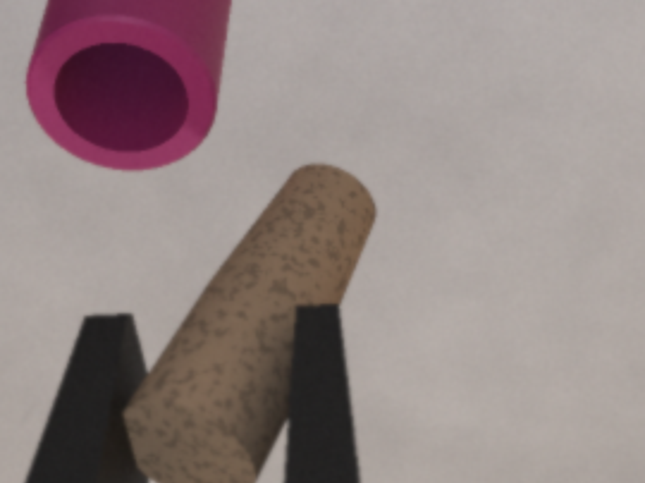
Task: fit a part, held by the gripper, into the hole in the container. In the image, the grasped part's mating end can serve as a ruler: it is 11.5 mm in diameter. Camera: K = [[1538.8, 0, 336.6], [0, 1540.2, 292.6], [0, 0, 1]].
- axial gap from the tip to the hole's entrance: 2.8 mm
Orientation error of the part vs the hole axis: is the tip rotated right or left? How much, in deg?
right, 19.0°
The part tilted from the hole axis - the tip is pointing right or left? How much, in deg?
right, 19.0°
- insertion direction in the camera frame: [0.03, -0.69, 0.72]
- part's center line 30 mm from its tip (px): [199, 430]
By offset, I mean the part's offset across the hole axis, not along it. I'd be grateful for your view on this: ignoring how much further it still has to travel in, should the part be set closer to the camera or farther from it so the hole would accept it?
closer
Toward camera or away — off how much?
6.7 mm away from the camera.
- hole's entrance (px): [121, 98]
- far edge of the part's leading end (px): [325, 235]
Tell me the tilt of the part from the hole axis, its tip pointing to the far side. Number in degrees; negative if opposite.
-4.6
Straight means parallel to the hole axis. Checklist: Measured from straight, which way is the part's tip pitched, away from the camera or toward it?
The tip is pitched 4.6° toward the camera.
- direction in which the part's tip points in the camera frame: [0.36, -0.66, 0.66]
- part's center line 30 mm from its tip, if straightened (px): [320, 442]
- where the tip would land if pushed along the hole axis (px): [331, 183]
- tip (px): [330, 201]
